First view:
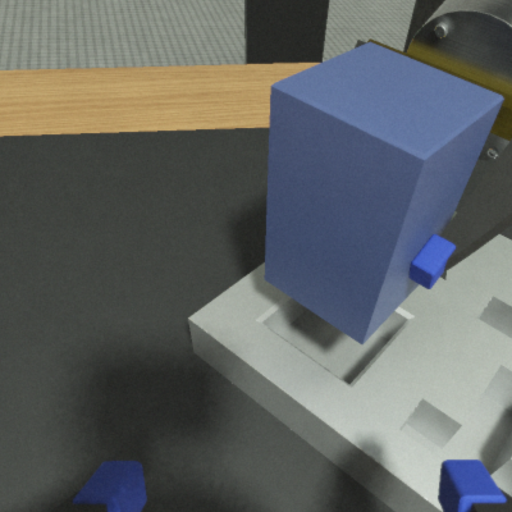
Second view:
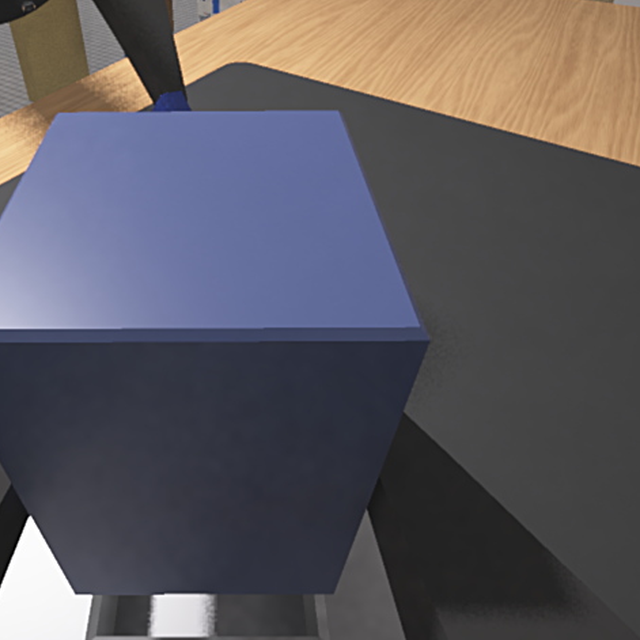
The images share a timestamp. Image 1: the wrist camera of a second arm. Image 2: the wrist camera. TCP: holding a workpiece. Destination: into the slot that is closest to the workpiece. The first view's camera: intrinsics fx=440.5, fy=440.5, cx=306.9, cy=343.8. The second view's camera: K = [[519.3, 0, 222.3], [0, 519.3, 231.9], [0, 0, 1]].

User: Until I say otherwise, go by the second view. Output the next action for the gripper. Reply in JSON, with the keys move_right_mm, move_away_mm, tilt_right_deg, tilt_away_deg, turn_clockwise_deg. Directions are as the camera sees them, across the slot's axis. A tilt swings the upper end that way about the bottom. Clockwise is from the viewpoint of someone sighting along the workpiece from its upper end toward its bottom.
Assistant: {"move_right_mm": -0.1, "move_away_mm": 0.1, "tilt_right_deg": 0, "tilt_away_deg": 0, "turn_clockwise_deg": 0}

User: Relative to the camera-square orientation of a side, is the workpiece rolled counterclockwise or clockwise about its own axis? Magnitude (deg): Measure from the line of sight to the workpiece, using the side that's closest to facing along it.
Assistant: clockwise, 5°
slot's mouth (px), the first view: [337, 318]
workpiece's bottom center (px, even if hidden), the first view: [346, 280]
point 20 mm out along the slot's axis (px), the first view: [344, 288]
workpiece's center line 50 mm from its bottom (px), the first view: [371, 176]
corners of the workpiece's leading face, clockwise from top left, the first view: [267, 281], [335, 229], [421, 279], [361, 343]
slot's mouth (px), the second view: [209, 514]
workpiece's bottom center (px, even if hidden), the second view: [207, 469]
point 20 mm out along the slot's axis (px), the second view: [207, 479]
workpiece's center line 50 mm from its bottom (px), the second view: [199, 327]
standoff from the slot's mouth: 2.50 cm
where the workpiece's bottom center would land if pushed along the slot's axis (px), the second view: [209, 515]
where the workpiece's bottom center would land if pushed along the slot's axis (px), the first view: [337, 317]

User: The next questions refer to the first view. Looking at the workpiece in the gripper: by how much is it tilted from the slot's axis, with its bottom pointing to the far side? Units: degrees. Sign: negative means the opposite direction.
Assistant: 0
